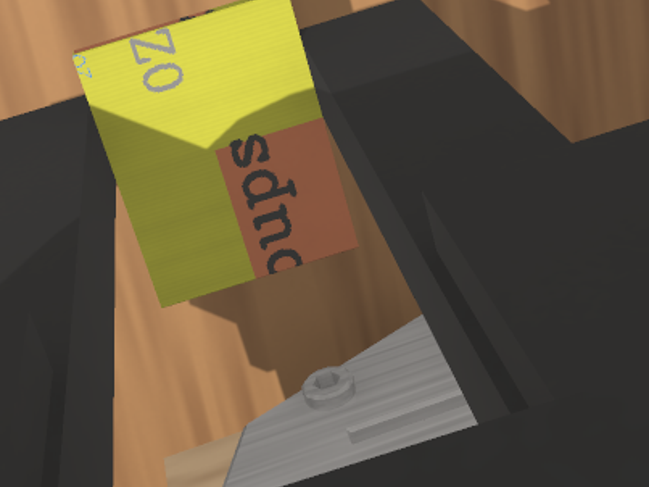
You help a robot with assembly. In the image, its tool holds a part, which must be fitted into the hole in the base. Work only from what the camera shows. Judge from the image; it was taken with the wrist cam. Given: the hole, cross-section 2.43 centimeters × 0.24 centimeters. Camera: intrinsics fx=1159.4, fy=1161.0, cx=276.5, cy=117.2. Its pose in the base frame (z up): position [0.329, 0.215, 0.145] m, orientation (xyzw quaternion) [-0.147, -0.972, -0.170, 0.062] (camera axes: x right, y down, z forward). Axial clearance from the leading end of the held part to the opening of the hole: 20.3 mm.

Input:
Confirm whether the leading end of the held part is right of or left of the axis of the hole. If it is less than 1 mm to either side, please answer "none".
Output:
left
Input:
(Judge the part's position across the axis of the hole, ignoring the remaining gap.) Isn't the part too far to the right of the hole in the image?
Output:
No
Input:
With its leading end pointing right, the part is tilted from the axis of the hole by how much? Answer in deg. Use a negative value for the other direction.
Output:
0
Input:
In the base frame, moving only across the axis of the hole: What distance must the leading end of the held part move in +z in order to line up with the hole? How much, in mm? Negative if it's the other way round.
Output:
7
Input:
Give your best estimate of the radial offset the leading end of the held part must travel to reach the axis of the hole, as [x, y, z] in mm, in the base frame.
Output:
[-16.7, 0.0, 7.1]
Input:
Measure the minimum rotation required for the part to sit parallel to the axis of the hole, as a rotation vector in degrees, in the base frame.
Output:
[0, 0, 0]
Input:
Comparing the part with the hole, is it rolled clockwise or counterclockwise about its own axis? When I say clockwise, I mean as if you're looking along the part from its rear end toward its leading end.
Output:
clockwise
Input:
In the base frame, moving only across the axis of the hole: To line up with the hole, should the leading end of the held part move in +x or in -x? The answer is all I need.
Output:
-x
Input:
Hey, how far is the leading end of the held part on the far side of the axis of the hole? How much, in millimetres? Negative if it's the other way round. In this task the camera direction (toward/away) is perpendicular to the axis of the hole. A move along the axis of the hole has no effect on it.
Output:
6
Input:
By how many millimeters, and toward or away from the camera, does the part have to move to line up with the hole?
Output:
6 mm toward the camera.
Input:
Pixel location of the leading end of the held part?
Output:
(259, 274)
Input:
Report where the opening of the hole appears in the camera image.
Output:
(449, 401)
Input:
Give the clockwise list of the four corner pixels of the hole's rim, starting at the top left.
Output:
(349, 429), (540, 363), (548, 373), (354, 441)
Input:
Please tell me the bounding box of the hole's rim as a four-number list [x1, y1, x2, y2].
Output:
[349, 363, 548, 441]
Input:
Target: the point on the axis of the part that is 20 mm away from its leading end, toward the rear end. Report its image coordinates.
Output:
(211, 120)
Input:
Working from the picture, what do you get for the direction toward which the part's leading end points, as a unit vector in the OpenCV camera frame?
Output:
[0.26, 0.90, 0.35]
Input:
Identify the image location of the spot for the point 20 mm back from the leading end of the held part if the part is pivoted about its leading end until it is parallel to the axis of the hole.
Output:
(211, 120)
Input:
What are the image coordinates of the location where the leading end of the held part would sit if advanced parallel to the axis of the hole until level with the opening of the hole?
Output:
(304, 414)
